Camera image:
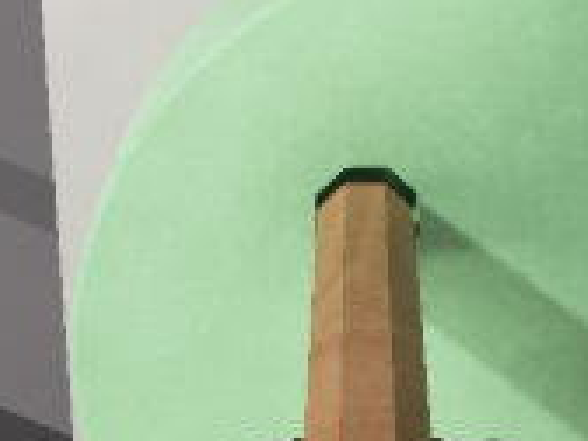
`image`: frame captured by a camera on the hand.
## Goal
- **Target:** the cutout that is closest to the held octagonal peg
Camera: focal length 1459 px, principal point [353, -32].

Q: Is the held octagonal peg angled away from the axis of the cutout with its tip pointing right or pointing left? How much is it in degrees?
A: 0.0°
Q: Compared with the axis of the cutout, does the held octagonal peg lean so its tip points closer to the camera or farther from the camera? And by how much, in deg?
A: 0.0°
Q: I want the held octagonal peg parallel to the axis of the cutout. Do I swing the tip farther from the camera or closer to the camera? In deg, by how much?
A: 0.0°
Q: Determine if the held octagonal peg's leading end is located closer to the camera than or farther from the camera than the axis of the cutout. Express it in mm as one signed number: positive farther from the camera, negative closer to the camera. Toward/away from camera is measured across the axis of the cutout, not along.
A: 0
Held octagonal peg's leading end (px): [365, 227]
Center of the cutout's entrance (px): [367, 215]
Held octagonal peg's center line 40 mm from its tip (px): [367, 410]
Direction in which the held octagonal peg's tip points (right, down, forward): [0.00, -0.27, 0.96]
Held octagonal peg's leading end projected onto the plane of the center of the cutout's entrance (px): [365, 219]
